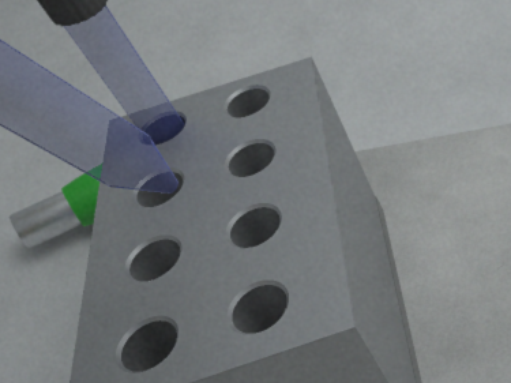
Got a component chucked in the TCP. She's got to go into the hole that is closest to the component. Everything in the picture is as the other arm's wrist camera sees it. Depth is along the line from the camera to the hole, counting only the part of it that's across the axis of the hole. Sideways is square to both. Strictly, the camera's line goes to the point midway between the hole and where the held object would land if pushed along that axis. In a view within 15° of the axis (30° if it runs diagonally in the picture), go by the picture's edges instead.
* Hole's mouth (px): [258, 306]
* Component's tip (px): [172, 186]
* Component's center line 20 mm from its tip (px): [93, 139]
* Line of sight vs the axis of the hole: 43 degrees
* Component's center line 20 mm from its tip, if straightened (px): [124, 120]
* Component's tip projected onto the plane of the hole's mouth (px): [254, 297]
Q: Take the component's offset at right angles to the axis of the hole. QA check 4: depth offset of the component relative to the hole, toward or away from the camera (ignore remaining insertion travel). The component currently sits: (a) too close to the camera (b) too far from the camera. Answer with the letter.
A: b
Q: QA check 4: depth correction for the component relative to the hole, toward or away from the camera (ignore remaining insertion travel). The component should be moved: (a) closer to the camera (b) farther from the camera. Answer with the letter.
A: a
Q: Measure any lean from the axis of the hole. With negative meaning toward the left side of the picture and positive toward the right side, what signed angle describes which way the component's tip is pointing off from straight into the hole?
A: +20°
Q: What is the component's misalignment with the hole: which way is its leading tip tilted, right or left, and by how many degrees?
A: Right, 20 degrees
